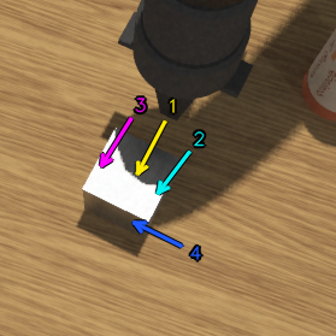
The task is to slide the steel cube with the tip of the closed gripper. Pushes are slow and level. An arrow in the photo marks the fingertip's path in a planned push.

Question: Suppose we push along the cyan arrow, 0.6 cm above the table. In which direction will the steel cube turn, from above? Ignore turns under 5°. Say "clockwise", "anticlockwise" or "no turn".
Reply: clockwise
